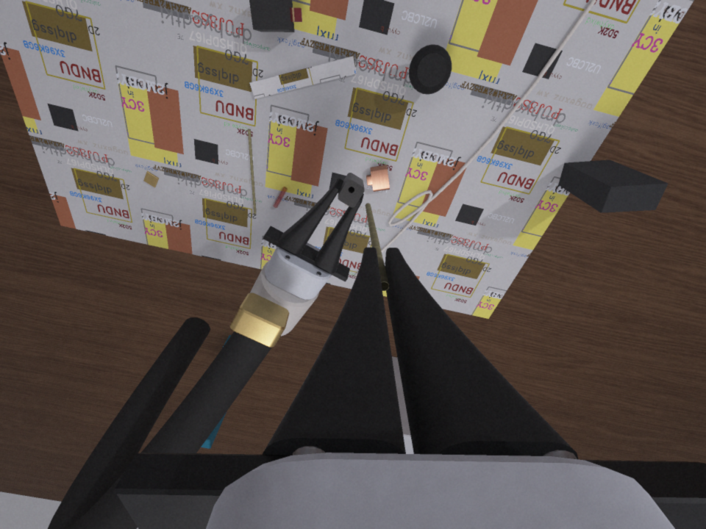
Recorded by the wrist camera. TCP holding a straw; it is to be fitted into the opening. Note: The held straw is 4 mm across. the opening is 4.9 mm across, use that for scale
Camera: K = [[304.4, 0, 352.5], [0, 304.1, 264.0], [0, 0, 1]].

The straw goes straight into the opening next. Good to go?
No. Shift the straw 0.0123 m left and 0.0094 m toward the top of the picture. Then guide it straight in.

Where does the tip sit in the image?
(367, 205)

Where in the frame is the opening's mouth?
(351, 189)

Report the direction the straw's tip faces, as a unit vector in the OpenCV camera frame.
[0.00, -0.41, 0.91]

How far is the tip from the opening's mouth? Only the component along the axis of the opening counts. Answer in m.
Unclear when looking along the axis: roughly 0.0070 to 0.0310 m. A side view would help.

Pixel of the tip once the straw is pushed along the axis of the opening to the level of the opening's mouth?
(367, 202)
